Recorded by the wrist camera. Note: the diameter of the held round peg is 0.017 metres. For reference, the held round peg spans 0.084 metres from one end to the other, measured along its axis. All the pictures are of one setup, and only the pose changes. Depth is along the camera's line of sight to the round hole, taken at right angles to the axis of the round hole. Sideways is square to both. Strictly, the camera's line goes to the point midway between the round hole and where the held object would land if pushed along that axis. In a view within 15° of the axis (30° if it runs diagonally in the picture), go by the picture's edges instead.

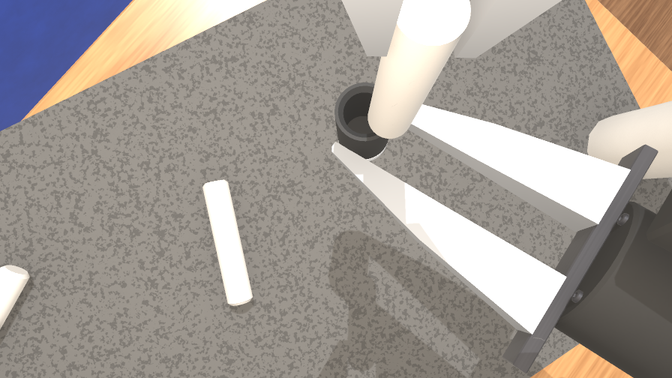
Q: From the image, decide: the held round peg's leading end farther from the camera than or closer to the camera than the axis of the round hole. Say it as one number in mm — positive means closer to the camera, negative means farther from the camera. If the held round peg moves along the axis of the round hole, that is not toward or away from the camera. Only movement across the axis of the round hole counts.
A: 1.7

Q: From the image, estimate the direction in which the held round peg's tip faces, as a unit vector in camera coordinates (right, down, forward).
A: [0.00, 0.13, 0.99]

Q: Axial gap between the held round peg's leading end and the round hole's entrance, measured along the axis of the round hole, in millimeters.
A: 0.4 mm

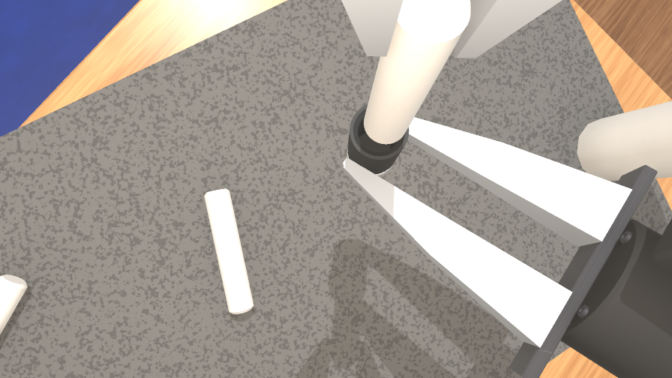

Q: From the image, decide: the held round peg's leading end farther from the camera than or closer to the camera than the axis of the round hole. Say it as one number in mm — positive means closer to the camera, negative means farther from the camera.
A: -1.2

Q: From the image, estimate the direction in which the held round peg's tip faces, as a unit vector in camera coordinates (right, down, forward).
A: [-0.02, 0.17, 0.99]

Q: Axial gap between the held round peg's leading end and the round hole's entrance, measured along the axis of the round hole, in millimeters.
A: 6.0 mm

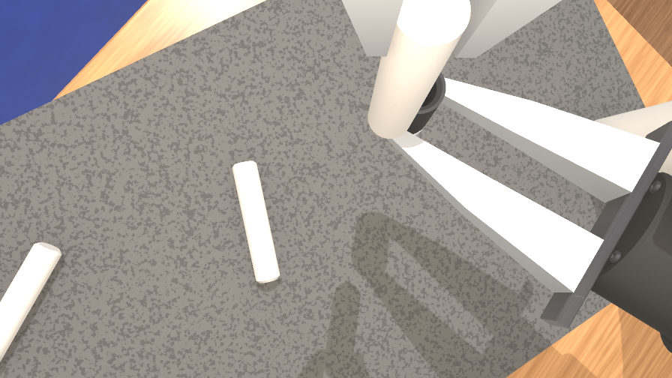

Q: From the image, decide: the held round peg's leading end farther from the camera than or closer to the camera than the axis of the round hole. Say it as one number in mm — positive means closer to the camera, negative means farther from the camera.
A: 21.8

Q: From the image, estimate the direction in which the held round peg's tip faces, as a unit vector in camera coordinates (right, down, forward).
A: [0.00, 0.13, 0.99]

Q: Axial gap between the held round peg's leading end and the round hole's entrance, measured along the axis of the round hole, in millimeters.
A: 11.4 mm

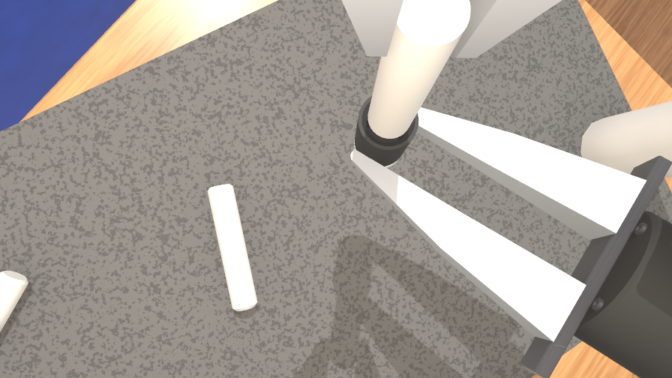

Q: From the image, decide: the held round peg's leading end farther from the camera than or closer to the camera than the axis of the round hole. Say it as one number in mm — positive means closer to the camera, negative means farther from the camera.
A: 0.0

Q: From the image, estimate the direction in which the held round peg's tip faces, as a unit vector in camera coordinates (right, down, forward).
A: [0.00, 0.13, 0.99]

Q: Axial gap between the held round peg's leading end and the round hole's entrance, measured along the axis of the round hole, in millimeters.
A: 1.8 mm

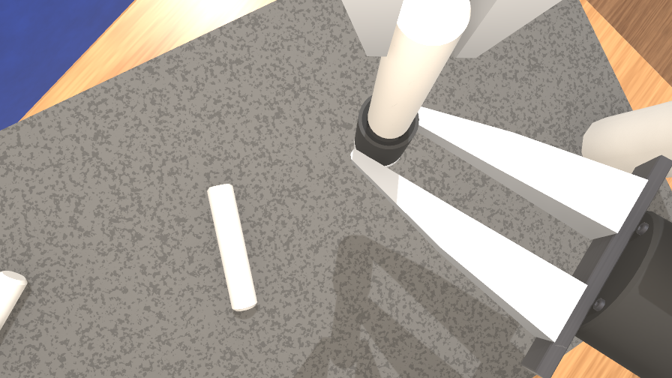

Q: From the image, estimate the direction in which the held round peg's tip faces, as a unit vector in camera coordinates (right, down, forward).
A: [0.00, 0.13, 0.99]

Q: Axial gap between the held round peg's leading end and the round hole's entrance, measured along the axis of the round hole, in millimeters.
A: 0.8 mm

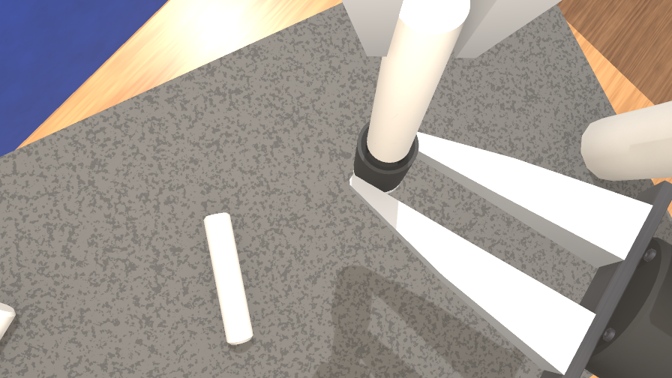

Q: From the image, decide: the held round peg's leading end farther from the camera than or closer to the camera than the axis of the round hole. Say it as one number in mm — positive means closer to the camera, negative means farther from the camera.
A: 0.0

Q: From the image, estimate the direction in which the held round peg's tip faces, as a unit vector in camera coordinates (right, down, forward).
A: [-0.01, 0.28, 0.96]

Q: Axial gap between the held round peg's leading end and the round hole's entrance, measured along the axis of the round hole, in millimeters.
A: 0.7 mm

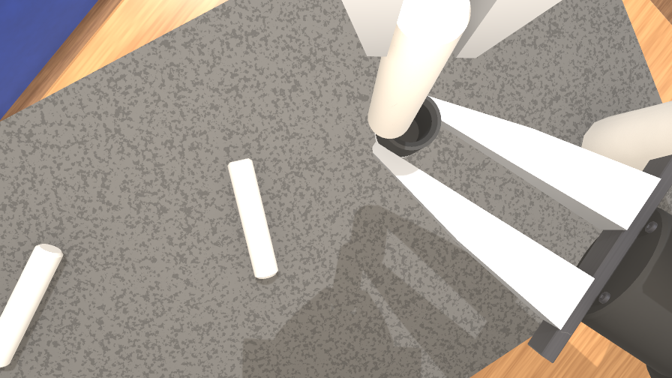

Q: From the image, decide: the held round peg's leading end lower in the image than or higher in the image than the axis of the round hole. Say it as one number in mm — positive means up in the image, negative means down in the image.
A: -0.2

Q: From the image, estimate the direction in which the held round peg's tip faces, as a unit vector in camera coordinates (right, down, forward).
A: [0.00, 0.13, 0.99]

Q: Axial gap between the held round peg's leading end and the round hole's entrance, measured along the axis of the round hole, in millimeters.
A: Hard to tell from nearly end-on: about 0 to 13 mm. A look from the side would help.
